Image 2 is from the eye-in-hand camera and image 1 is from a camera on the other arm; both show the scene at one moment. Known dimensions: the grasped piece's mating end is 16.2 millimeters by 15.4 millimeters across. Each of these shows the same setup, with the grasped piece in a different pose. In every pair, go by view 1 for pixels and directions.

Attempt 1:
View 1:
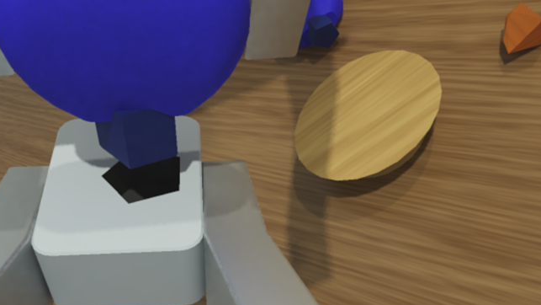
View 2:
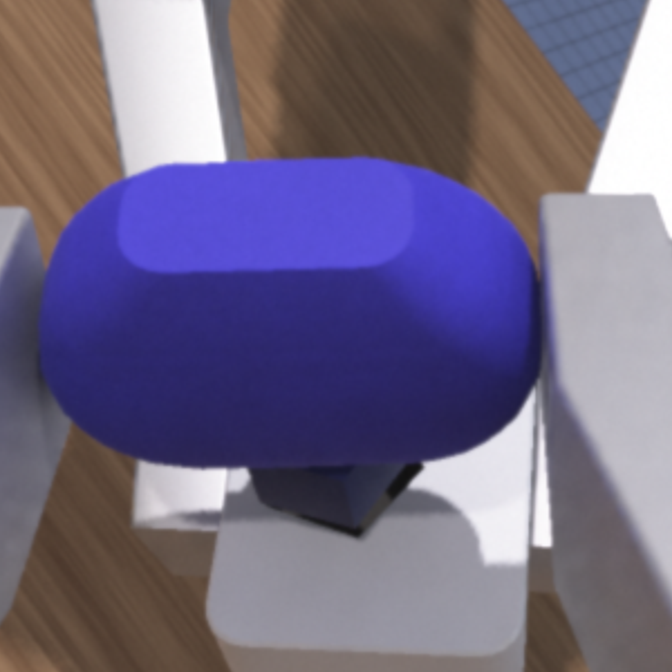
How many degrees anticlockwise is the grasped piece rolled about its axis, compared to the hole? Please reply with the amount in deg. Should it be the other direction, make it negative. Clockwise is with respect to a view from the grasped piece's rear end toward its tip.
+5
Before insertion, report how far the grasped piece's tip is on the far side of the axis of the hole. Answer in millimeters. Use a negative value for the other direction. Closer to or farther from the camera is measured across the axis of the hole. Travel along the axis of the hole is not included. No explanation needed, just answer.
+2.4
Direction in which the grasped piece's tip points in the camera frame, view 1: [-0.01, 0.72, 0.70]

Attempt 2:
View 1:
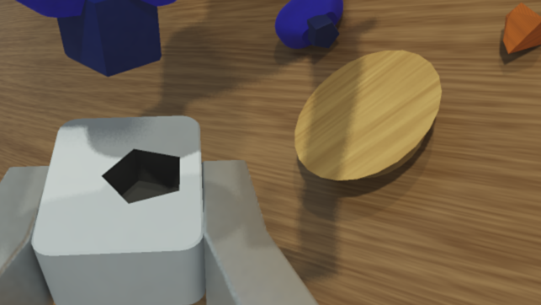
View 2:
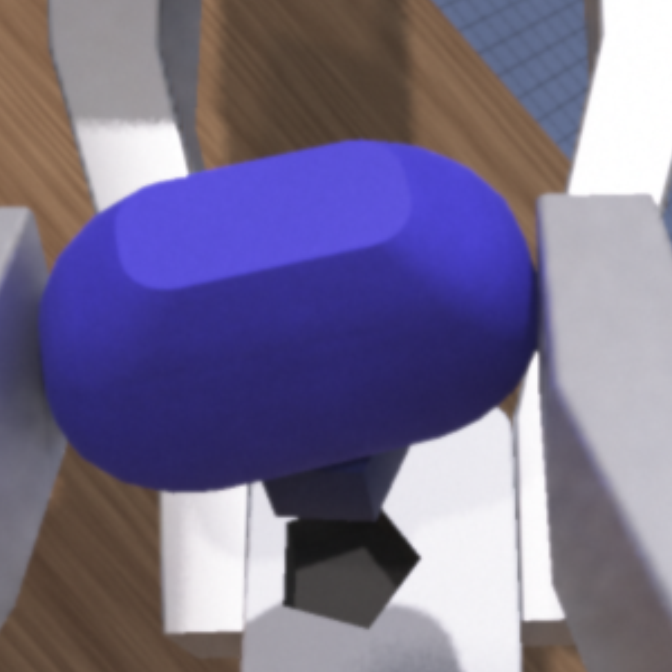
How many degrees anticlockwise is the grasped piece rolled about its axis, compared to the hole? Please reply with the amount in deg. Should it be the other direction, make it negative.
+13
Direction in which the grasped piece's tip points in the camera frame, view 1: [-0.02, 0.68, 0.73]

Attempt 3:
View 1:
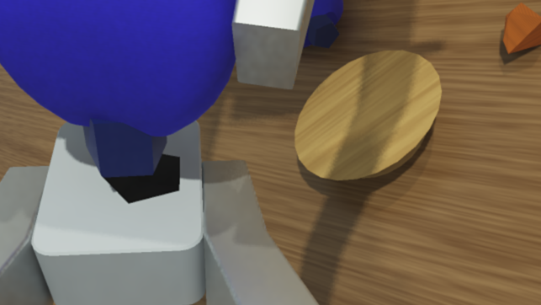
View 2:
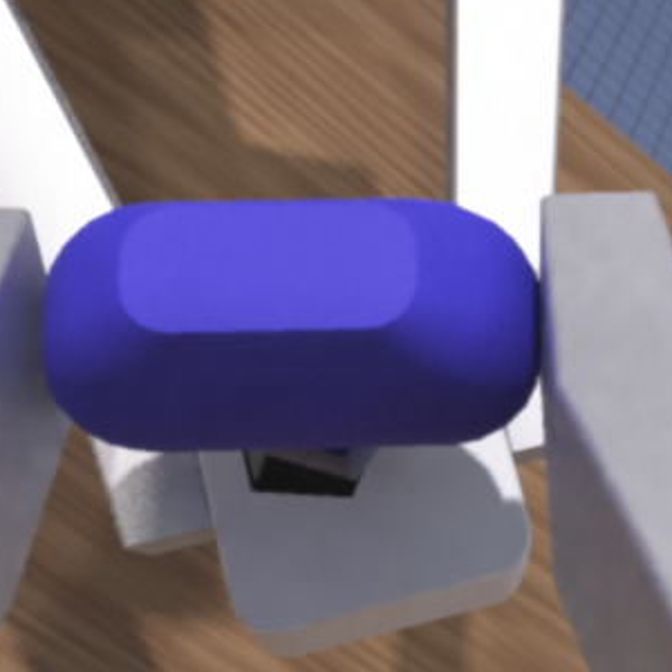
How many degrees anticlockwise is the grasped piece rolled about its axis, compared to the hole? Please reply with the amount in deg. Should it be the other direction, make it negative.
-13
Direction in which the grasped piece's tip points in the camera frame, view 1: [-0.06, 0.71, 0.70]
